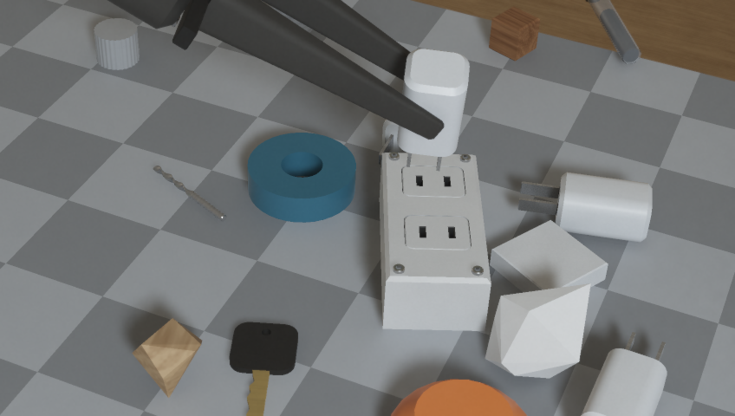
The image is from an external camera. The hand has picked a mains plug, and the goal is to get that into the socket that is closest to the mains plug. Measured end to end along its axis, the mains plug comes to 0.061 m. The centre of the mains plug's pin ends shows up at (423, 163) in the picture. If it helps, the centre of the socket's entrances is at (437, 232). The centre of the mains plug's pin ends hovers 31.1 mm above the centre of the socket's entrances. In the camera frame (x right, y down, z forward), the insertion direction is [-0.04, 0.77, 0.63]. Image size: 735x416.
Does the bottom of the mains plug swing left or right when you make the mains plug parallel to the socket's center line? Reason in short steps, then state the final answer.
Bottom at (423, 163)
50 mm back along its center line: (435, 86)
If it were straight, that would be at (431, 64)
The difference has a component of 5.2 px right
At about 2.52 px/mm, that's 5.2 / 2.52 = 2.1 mm
Its upper end leans asin(2.1 / 50) = 2° that way, so its bottom points left
Answer: Right
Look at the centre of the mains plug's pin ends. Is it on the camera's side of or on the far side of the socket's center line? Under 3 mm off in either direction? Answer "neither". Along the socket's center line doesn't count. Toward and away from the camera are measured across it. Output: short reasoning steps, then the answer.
Bottom at (423, 163), socket at (437, 232)
Gap along the axis ≈ 31.1 mm
Pushed straight in, it lands at (418, 219)
Its miss has a component of 10.6 px away from the camera
Scale that way ≈ 1.47 px/mm
Offset = 10.6 / 1.47 = 7.2 mm
Answer: Far side
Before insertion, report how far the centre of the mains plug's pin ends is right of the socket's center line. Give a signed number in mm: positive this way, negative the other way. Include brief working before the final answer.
Bottom at (423, 163), socket at (437, 232)
Gap along the axis ≈ 31.1 mm
Pushed straight in, it lands at (418, 219)
Its miss has a component of 19.4 px left
Scale that way ≈ 2.29 px/mm
Offset = 19.4 / 2.29 = 8.5 mm
Answer: -8.5
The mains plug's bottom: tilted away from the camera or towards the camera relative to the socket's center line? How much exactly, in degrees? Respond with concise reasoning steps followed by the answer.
Bottom at (423, 163)
50 mm back along its center line: (435, 86)
If it were straight, that would be at (431, 64)
The difference has a component of 17.7 px towards the camera
At about 1.39 px/mm, that's 17.7 / 1.39 = 12.7 mm
Its upper end leans asin(12.7 / 50) = 15° that way, so its bottom points away from the camera
Answer: 15° away
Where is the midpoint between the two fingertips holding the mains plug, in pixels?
(440, 110)
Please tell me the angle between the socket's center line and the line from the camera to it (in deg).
50
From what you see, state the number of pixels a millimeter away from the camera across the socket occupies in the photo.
1.5
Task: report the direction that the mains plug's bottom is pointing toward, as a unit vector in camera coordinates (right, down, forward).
[-0.06, 0.58, 0.81]
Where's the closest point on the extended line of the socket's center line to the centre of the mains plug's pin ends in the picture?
(442, 175)
